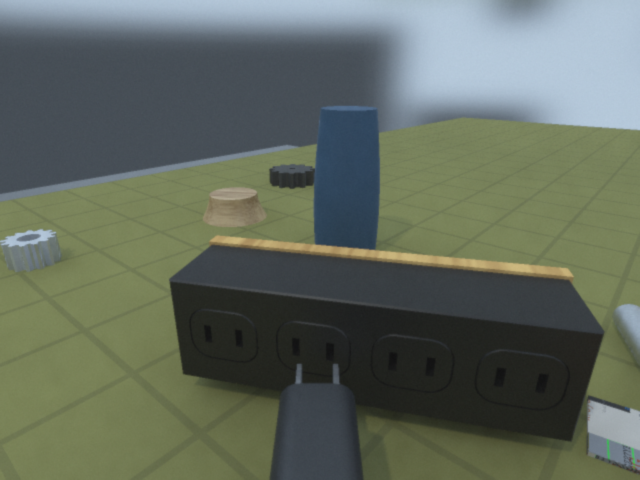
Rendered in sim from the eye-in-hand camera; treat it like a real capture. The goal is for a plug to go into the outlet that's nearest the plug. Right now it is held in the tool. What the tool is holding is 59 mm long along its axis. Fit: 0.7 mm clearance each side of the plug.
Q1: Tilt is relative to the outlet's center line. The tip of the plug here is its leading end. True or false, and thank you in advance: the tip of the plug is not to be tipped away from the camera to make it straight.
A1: True
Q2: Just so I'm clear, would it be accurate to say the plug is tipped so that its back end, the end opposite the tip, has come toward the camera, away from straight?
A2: Yes
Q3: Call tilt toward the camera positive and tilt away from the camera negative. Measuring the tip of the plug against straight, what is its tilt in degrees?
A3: -6°
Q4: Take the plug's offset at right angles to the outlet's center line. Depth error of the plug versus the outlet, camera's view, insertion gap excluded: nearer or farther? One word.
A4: farther
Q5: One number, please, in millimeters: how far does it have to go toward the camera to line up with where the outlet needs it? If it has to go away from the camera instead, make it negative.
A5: +3.1 mm
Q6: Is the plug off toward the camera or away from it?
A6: away
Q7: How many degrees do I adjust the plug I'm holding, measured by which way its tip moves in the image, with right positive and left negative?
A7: 12°
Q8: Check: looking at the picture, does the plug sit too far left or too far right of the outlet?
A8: Too far right
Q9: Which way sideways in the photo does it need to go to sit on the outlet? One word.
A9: left
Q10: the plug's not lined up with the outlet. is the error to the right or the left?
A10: to the right
